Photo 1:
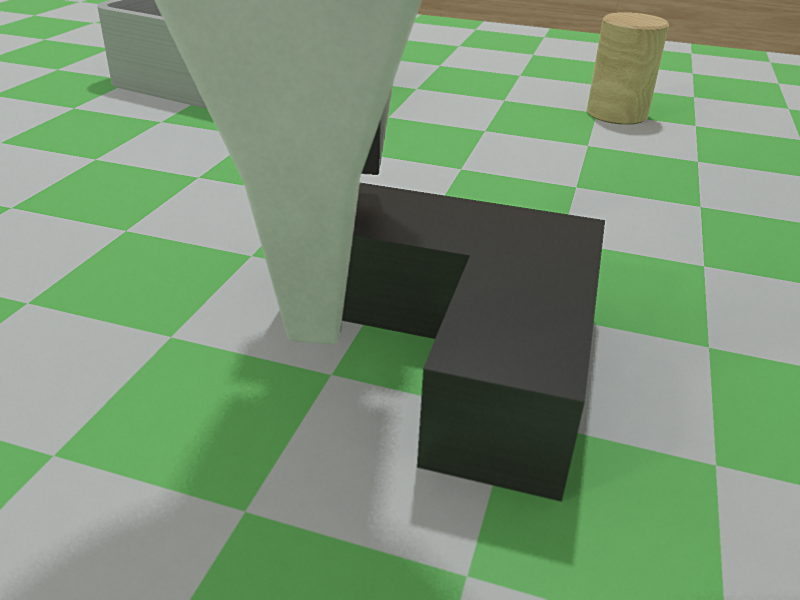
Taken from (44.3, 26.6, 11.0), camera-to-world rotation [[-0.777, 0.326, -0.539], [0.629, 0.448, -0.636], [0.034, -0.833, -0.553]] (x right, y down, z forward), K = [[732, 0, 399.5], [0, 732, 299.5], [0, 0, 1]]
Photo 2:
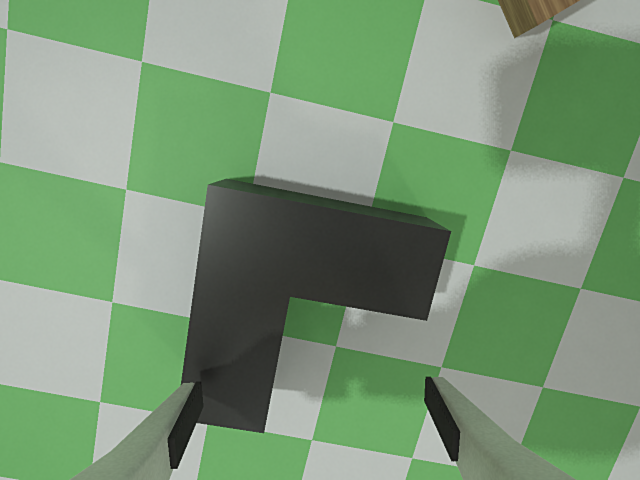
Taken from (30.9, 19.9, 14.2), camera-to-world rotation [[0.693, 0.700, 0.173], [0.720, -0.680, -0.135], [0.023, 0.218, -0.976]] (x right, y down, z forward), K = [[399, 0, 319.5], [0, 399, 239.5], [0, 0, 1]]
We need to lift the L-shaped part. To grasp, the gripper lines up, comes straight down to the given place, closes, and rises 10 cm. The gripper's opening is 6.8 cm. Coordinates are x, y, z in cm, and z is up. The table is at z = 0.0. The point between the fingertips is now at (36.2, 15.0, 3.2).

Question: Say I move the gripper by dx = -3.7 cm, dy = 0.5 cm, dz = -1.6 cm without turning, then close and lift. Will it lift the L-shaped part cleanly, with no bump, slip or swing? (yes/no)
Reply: no

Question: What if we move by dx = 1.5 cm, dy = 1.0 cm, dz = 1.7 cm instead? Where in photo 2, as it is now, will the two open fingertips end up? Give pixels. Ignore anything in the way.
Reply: (253, 442) and (505, 435)

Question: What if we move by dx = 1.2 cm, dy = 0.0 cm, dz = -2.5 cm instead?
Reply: (244, 372) and (425, 368)

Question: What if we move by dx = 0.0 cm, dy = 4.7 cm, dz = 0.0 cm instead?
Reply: (314, 291) and (546, 286)

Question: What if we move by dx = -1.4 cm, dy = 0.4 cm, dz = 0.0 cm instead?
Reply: (178, 356) and (405, 351)
